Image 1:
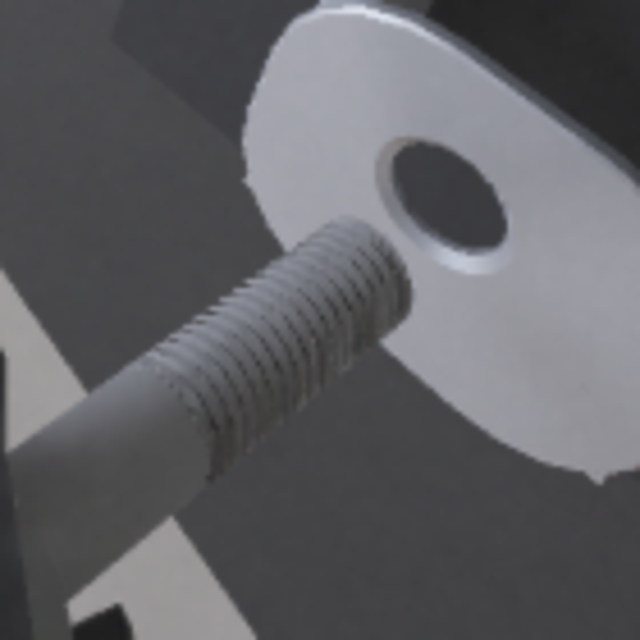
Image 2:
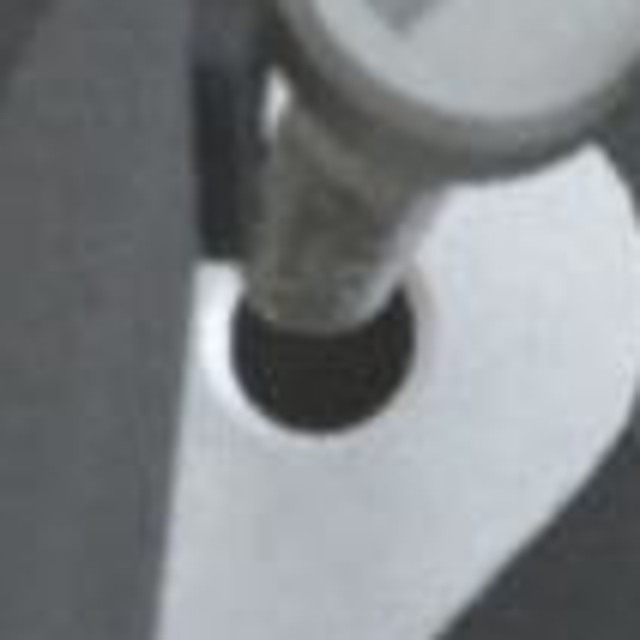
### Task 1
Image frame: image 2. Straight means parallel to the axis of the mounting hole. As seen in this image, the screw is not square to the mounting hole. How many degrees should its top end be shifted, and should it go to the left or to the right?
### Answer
11 degrees, to the left

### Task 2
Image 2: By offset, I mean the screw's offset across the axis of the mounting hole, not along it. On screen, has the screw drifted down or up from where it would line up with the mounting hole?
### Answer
Up
